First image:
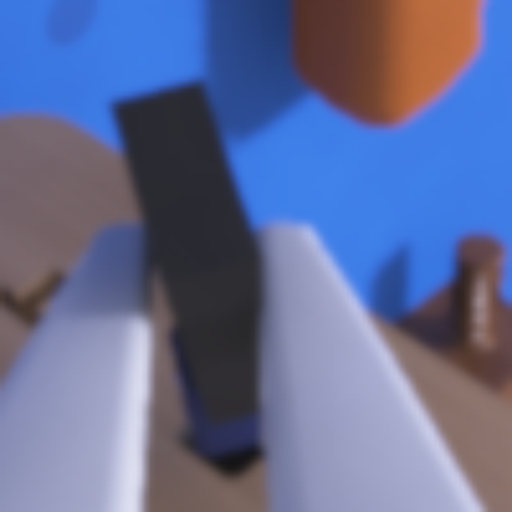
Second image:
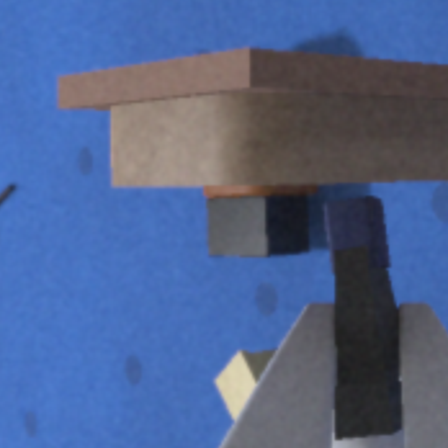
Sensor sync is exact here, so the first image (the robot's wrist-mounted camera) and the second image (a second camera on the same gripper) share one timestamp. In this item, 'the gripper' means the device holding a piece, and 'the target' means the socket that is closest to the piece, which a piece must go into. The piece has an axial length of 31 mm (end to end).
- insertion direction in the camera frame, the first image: [0.02, 0.82, 0.58]
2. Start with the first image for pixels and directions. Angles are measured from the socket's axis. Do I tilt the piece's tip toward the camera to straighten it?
Yes.
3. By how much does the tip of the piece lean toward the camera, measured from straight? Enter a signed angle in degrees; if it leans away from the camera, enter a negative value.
-6.2°
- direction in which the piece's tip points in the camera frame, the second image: [-0.13, -0.99, 0.12]
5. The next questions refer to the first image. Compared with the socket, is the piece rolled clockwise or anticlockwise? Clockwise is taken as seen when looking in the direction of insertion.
clockwise
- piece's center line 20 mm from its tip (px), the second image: [371, 344]
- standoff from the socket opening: 2.5 mm
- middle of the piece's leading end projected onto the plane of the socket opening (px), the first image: [229, 436]
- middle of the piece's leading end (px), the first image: [229, 417]
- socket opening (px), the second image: [351, 182]
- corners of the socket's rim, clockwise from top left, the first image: [170, 437], [230, 390], [292, 435], [232, 484]
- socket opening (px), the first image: [231, 436]
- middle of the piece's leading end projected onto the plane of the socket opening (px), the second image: [352, 182]
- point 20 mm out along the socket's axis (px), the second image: [354, 326]
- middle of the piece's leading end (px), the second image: [352, 200]
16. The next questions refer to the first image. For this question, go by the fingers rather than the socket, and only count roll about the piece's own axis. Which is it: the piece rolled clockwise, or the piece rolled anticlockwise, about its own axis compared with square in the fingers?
anticlockwise
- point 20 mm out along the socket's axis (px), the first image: [228, 270]
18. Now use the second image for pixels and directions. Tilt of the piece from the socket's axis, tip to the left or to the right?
left
